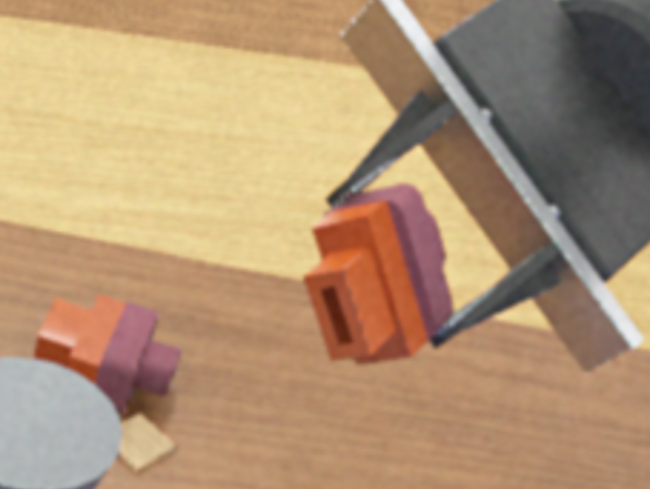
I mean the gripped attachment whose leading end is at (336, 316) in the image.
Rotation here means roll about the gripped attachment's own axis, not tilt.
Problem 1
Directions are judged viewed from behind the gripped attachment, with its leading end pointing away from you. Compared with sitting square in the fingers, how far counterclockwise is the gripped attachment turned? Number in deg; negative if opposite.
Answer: 24.1

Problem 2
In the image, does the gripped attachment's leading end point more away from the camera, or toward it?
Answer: toward

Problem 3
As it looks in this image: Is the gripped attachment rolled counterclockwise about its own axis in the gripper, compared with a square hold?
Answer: no
